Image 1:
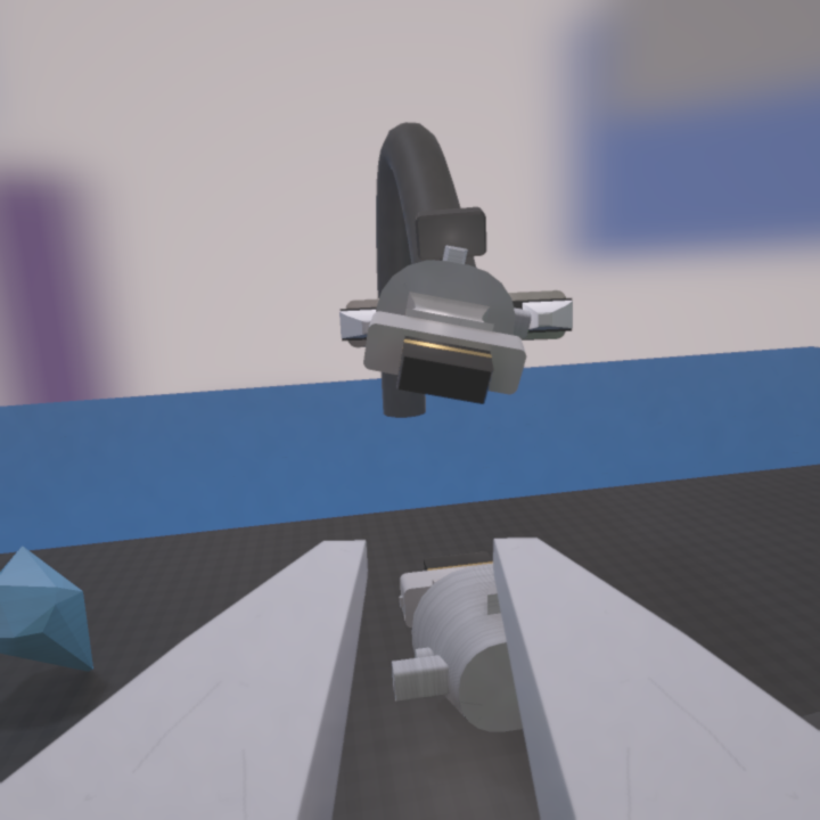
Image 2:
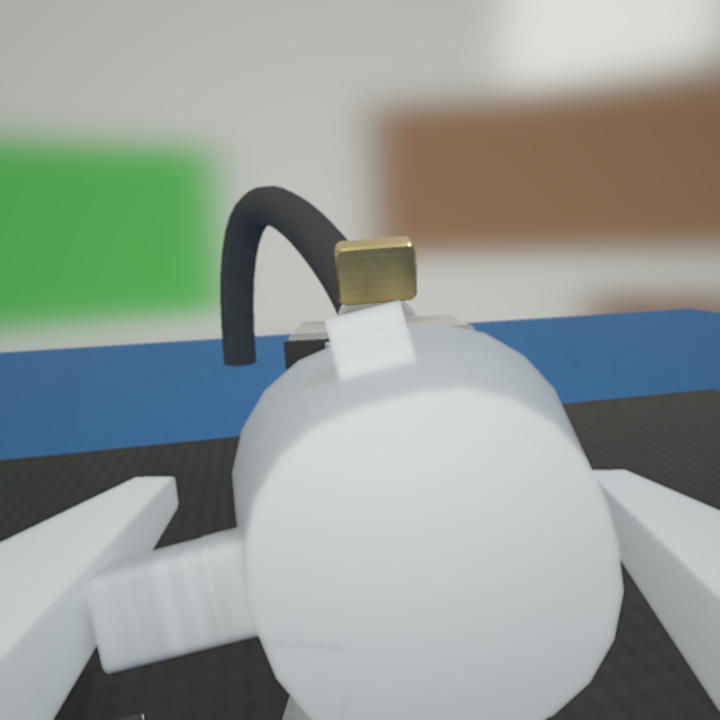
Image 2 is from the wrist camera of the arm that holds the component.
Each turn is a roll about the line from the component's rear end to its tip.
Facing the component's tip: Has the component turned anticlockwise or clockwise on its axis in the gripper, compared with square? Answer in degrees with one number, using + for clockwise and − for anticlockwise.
13
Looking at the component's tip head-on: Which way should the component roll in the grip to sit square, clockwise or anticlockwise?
Anticlockwise
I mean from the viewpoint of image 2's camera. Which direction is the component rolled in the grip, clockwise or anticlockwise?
Anticlockwise
